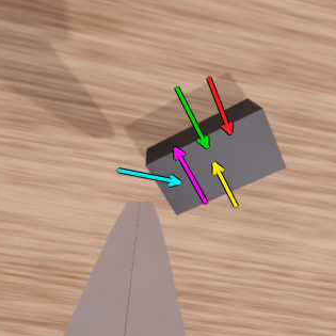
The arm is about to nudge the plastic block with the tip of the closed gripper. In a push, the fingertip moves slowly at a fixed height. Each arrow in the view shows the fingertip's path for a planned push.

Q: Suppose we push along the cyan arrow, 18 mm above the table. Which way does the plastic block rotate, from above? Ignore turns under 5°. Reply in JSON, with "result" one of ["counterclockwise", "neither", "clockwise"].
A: {"result": "counterclockwise"}
